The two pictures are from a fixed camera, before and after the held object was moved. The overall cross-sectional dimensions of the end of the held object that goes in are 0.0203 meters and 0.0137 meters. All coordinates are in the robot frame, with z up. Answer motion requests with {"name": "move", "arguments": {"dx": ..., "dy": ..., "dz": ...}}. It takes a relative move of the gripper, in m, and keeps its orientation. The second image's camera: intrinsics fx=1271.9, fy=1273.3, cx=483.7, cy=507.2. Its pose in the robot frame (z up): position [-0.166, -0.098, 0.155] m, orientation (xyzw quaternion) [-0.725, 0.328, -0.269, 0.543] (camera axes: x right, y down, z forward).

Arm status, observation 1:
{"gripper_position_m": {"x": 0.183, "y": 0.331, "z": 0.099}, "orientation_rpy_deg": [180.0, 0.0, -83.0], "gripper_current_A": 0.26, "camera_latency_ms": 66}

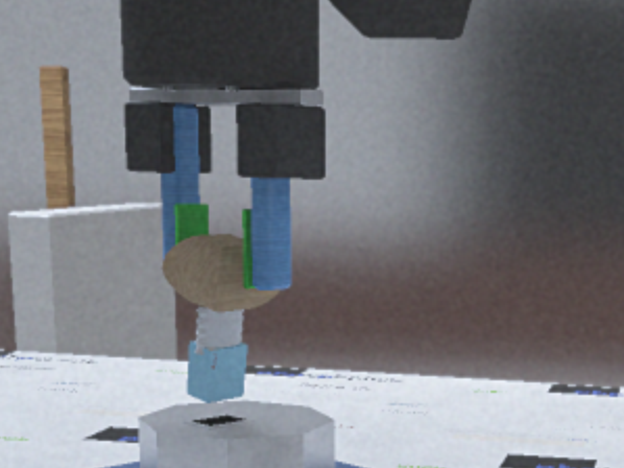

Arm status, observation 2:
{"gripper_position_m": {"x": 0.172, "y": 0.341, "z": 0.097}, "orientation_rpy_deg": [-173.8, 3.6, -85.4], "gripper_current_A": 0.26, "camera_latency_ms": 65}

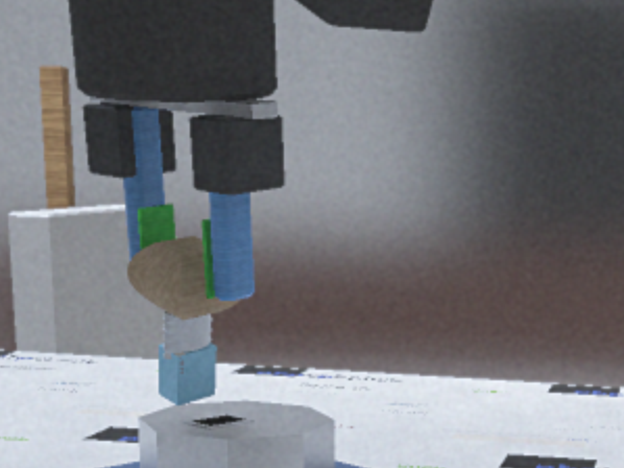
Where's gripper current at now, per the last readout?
0.26 A

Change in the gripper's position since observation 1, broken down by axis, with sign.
{"x": -0.011, "y": 0.010, "z": -0.002}
